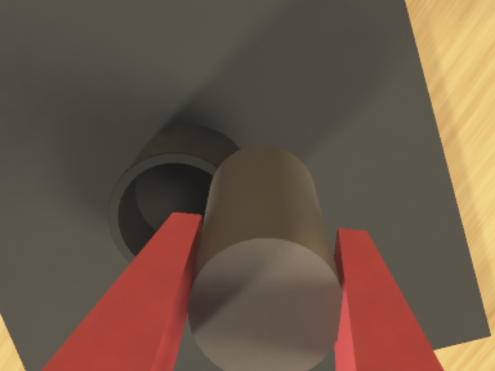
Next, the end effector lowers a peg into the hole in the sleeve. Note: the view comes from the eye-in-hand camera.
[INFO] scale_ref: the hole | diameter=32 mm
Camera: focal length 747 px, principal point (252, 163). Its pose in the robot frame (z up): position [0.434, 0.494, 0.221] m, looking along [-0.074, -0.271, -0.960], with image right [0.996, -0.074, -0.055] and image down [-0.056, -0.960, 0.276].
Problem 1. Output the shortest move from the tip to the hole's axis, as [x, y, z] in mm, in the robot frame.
[-23.6, -6.9, 0.0]
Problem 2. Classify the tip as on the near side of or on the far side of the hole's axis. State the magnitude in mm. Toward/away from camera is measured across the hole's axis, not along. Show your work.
Tip at (262, 196), hole at (176, 220)
Gap along the axis ≈ 4.4 mm
Pushed straight in, it lands at (263, 190)
Its miss has a component of 52.4 px to the near side
Scale that way ≈ 3.55 px/mm
Offset = 52.4 / 3.55 = 14.8 mm
=> near side, 14.8 mm
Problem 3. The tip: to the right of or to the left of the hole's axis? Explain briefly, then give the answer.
Tip at (262, 196), hole at (176, 220)
Gap along the axis ≈ 4.4 mm
Pushed straight in, it lands at (263, 190)
Its miss has a component of 74.4 px right
Scale that way ≈ 3.77 px/mm
Offset = 74.4 / 3.77 = 19.7 mm
=> right
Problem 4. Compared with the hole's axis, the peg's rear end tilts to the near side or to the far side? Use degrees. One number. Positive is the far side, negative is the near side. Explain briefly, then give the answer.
If it were straight, the peg would be seen about 19° from end-on
It's seen about 18° from end-on
Its rear end leans 19 - 18 = 1° to the near side, so its tip points to the far side
=> -1
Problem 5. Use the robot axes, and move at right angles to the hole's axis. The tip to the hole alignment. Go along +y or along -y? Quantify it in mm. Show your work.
Move right ≈ -19.7 mm, along [0.94, -0.35, 0.00]
Move to the far side ≈ 14.8 mm, along [-0.35, -0.94, 0.00]
y: -19.7 × -0.35 + 14.8 × -0.94 = -7.0 mm
=> -y, 7.0 mm
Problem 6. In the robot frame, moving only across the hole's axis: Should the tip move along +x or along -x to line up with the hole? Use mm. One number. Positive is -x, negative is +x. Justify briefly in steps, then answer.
Move right ≈ -19.7 mm, along [0.94, -0.35, 0.00]
Move to the far side ≈ 14.8 mm, along [-0.35, -0.94, 0.00]
x: -19.7 × 0.94 + 14.8 × -0.35 = -23.7 mm
=> 23.7
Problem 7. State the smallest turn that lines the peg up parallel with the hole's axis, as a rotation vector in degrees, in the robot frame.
[1, -3, 0]
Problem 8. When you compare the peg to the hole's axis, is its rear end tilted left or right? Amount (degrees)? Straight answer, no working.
right, 3°
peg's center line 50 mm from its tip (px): (265, 275)
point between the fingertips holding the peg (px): (267, 248)
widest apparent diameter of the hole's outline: 119 px
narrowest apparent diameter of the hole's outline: 110 px
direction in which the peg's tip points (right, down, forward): [0.00, -0.26, 0.97]
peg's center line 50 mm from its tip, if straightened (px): (251, 278)
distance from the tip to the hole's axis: 24.6 mm
